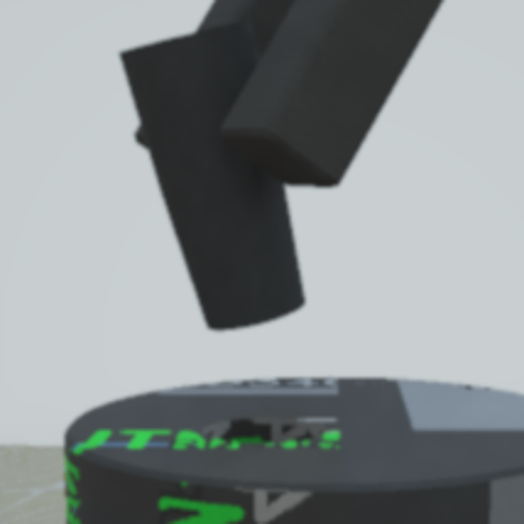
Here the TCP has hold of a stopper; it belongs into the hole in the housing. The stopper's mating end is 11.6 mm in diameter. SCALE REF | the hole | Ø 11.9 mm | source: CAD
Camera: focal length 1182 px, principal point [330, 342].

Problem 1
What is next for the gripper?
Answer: Swing the stopper's back end 14 degrees right and 6 degrees away from the camera, pivoting on its tip. Shift the stopper 0.7 mm right and 1.4 mm toward the camera. Then push it straight in.
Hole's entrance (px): [265, 430]
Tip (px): [256, 314]
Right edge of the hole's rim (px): [326, 429]
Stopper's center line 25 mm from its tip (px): [189, 54]
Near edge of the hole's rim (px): [265, 443]
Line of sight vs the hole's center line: 78 degrees
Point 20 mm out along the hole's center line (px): [263, 221]
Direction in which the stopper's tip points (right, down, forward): [0.23, 0.94, 0.25]
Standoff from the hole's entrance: 11.1 mm
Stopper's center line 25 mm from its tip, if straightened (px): [254, 48]
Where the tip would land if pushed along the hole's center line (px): [257, 427]
